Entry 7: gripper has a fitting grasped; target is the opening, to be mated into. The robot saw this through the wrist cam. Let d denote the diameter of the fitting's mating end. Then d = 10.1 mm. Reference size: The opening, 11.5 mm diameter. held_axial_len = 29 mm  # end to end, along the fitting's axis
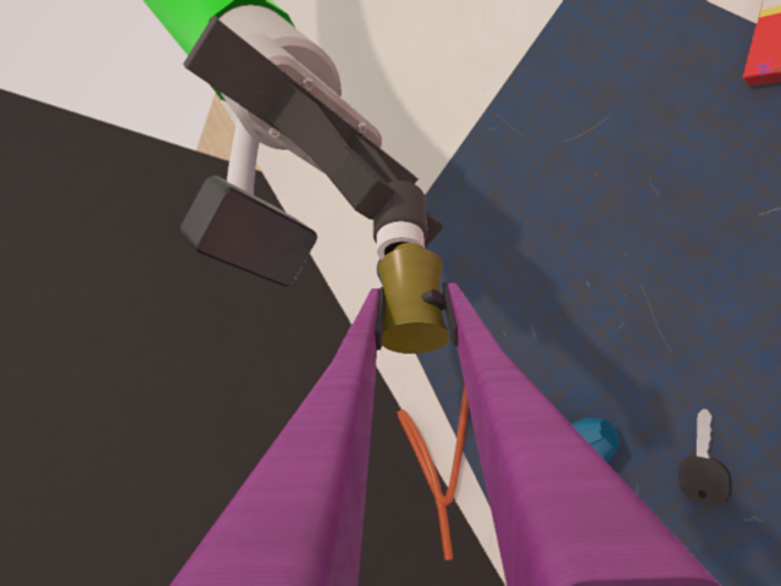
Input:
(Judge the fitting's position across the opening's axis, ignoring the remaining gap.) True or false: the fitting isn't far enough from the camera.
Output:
True

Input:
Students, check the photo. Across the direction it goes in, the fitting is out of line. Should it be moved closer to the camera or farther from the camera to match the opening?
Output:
Farther

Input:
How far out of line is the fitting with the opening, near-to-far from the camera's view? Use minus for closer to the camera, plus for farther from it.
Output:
-13.5 mm

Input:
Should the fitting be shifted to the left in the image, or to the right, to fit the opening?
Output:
It should be shifted to the left.
